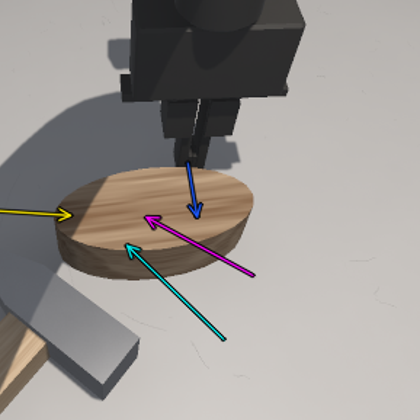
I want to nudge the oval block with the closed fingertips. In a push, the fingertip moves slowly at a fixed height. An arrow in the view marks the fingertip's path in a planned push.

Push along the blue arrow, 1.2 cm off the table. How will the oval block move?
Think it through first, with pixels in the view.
The push goes from (187, 162) to (196, 216).
In the view, it goes mostly down.
The center of mass is at (152, 223).
The push's line passes right of the center of mass.
Pushing down, right of the center of mass, turns it clockwise.
Answer: It slides, and turns clockwise by about 25° (seen from above).
